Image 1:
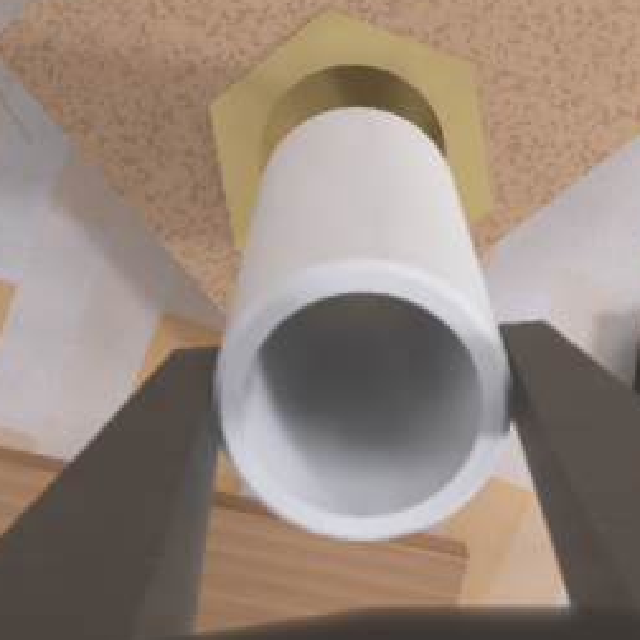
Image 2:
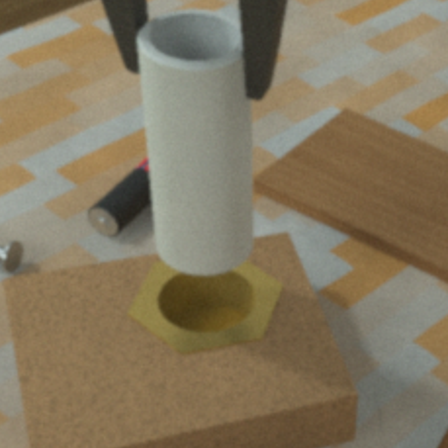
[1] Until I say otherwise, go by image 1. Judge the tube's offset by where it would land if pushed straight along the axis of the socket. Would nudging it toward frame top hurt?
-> No
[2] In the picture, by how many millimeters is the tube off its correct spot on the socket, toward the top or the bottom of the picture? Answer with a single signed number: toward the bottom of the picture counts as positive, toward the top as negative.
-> +1.4 mm
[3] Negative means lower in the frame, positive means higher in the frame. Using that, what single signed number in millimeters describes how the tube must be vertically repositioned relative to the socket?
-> +1.4 mm
